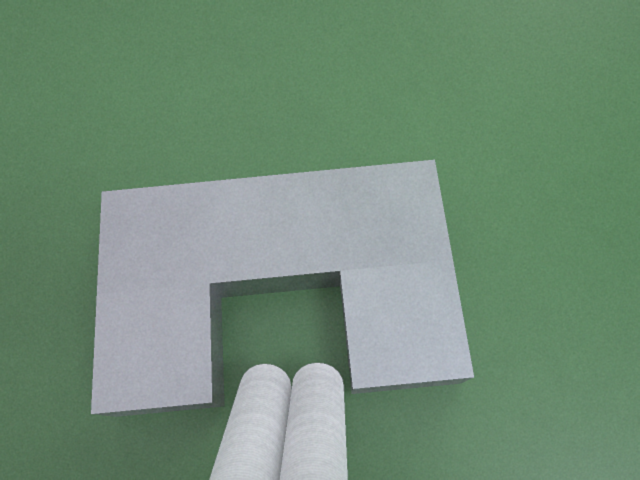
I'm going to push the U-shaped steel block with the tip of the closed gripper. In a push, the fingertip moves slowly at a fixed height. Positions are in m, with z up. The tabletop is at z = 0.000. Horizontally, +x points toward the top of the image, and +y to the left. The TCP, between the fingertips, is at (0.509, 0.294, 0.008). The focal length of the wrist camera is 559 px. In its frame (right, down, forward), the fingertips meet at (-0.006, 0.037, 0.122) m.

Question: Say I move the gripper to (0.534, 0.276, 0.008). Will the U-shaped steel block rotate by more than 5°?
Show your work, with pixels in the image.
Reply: The push goes from (292, 411) to (375, 300).
In the image, it goes mostly up.
The center of mass is at (277, 274).
The push's line passes right of the center of mass.
Pushing up, right of the center of mass, turns it counterclockwise.
Answer: Yes

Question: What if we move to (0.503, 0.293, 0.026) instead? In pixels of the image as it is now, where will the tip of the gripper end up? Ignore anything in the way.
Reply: (294, 438)

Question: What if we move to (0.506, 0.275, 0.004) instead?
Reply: (383, 426)
